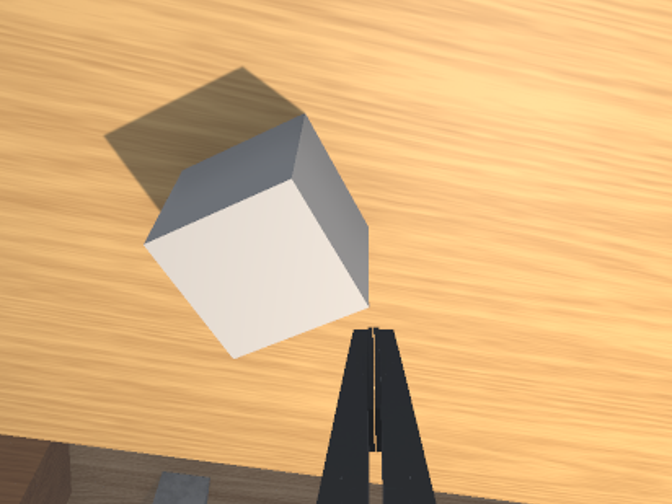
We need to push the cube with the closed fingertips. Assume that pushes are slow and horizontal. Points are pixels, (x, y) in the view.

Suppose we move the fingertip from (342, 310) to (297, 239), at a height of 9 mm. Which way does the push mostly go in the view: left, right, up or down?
up

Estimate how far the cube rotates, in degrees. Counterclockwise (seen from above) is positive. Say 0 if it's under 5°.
0
